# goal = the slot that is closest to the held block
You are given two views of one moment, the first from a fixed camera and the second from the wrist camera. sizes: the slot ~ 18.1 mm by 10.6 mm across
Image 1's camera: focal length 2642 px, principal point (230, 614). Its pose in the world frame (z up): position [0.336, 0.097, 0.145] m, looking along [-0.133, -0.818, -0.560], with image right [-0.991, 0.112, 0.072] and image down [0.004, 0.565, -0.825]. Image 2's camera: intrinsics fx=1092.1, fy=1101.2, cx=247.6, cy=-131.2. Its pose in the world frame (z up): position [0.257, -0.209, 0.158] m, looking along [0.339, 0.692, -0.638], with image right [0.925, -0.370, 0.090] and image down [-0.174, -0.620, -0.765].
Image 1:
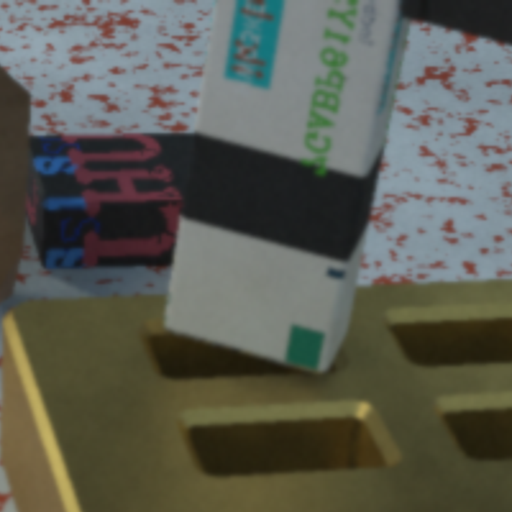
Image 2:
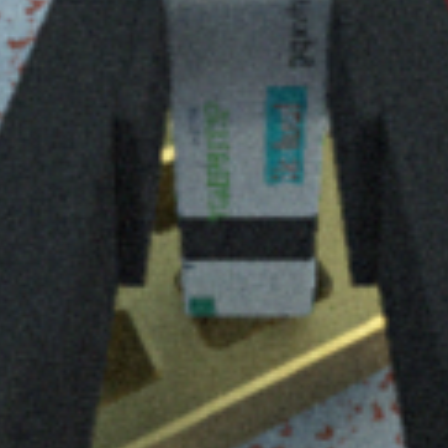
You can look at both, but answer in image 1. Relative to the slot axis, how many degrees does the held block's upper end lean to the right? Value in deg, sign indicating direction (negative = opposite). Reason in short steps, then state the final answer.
Leading end at (254, 334)
30 mm back along its center line: (303, 67)
If it were straight, that would be at (279, 57)
The difference has a component of 24.9 px to the right
At about 10.45 px/mm, that's 24.9 / 10.45 = 2.4 mm
Its upper end leans asin(2.4 / 30) = 5° that way, so its leading end points to the left
Answer: 5
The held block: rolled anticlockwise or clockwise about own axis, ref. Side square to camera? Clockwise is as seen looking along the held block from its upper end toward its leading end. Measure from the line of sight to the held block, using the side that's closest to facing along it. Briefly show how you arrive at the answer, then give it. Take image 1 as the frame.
Across its leading end, its midline runs from (182, 314) to (328, 354)
Square to the camera, that would run from (179, 320) to (330, 348)
So it's rolled about 10° clockwise
Answer: clockwise
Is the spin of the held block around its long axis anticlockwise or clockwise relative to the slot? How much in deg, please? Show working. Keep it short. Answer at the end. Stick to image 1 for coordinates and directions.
Across its leading end, its midline runs from (182, 314) to (328, 354)
Matched to the slot, that would run from (180, 333) to (327, 334)
So it's rolled about 29° clockwise
Answer: 29° clockwise
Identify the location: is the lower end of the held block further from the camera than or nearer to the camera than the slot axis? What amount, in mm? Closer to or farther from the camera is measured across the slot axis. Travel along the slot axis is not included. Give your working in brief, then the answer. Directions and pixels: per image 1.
Image 1: leading end at (254, 334), slot at (242, 345)
Image 2: leading end at (248, 285), slot at (254, 282)
Let g be the gap along the axis, d the offset away from image 1's camera, and s the offset to the right in image 1
s ≈ 1.1 mm
In image 1 it looks 1.2 mm out along the axis: 0.88 g + 0.47 d = 1.2
In image 2 it looks -0.5 mm out along the axis: 0.5 g - 0.8 d - 0.33 s = -0.5
Solving: g = 1.0 mm, d = 0.8 mm
Answer: 0.8 mm further
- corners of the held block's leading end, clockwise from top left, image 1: (193, 296), (337, 336), (318, 373), (171, 332)
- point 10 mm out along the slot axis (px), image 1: (250, 257)
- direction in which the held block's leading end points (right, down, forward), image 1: [-0.15, 0.78, 0.60]
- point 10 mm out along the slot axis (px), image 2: (261, 243)
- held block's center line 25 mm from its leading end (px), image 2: (248, 172)
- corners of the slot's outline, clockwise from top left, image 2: (179, 277), (290, 227), (328, 288), (213, 344)
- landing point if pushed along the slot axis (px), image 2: (247, 289)
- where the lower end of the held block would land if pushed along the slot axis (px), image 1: (254, 342)
